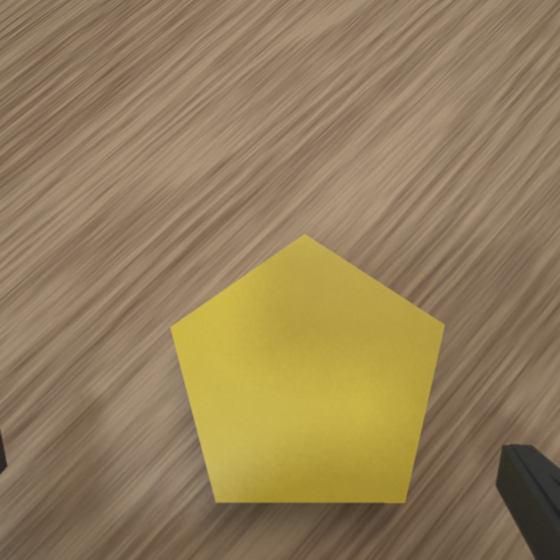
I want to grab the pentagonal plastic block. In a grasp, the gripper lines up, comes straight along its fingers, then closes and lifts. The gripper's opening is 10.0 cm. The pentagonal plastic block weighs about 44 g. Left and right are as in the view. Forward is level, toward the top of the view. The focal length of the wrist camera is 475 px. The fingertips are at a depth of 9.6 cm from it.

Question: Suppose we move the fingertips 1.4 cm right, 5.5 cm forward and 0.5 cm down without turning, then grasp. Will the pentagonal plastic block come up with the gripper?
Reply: No

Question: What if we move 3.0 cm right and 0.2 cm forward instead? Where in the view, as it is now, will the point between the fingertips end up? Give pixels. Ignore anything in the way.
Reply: (397, 446)
